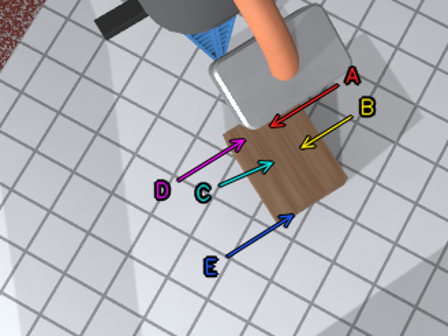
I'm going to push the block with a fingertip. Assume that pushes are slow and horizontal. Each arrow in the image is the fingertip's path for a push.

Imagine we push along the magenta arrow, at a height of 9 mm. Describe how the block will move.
It slides, and turns clockwise by about 15° (seen from above).
